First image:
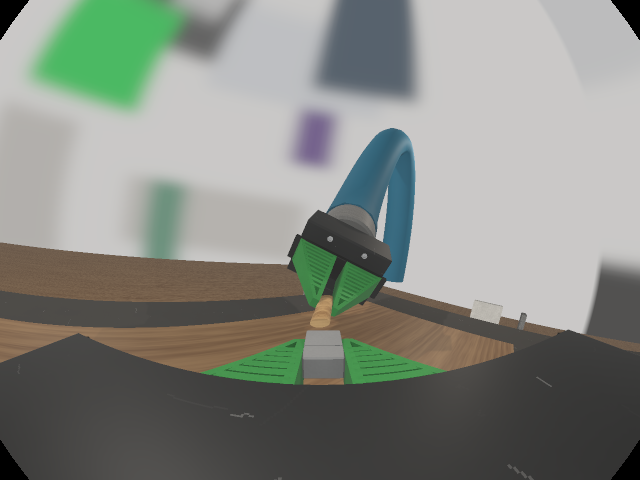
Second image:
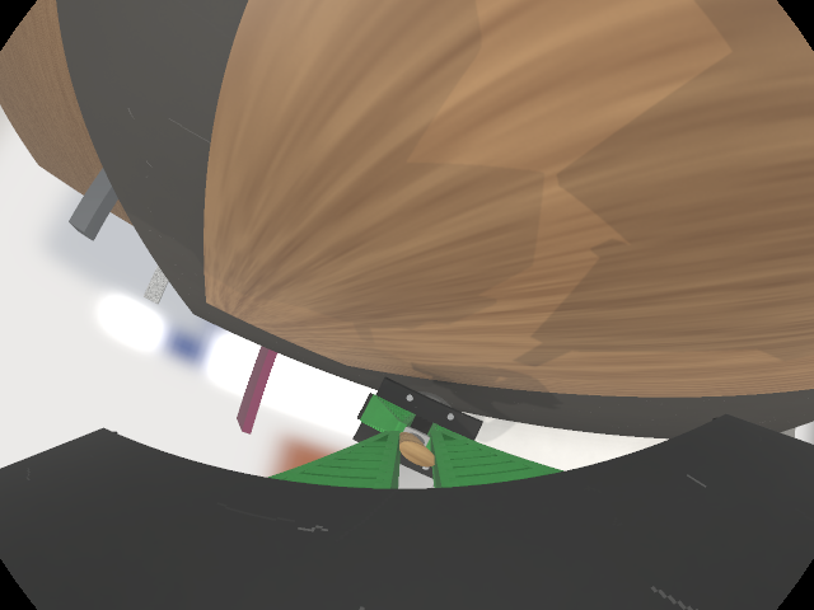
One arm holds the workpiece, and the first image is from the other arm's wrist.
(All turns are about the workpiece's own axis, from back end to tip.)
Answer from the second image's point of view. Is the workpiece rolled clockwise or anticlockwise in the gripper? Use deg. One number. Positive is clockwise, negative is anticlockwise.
31.7

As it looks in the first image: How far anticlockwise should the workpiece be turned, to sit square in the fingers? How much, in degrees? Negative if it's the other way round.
-31.7

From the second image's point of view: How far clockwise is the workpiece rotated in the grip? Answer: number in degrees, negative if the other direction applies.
31.7

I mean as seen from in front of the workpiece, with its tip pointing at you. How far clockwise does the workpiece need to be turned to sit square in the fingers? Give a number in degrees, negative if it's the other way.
31.7
